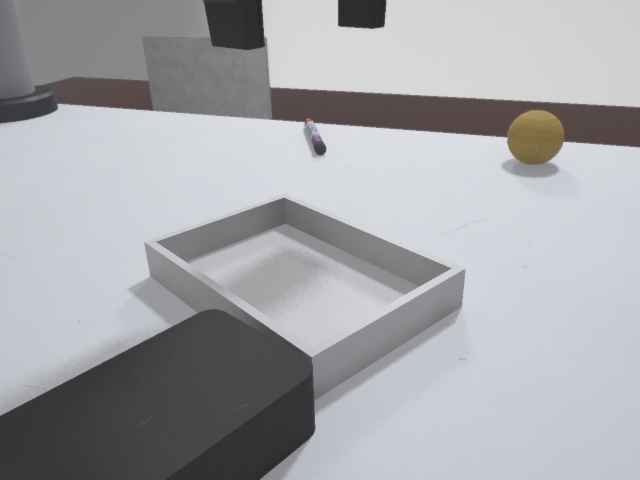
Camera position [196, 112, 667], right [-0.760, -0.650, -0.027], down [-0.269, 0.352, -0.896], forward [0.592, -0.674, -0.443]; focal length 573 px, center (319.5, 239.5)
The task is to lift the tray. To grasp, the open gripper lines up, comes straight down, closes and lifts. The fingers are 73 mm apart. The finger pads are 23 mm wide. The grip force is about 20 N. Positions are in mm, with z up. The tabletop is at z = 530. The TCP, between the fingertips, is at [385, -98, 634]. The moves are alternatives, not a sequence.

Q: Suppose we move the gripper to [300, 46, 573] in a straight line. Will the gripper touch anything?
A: No.

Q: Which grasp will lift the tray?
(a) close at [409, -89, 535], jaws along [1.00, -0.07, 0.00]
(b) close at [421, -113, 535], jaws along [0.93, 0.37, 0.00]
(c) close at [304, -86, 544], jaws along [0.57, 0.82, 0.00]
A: (c)

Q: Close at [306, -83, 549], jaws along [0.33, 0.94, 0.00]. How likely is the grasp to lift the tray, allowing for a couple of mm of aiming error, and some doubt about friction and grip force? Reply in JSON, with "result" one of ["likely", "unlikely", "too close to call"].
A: {"result": "too close to call"}

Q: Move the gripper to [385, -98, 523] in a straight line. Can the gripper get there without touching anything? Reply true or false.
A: false

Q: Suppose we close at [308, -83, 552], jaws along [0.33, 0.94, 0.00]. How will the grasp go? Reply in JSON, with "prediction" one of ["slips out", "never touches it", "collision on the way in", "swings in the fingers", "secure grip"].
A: {"prediction": "never touches it"}

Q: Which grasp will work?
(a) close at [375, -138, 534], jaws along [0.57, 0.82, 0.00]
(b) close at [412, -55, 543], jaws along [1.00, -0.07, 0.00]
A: (b)
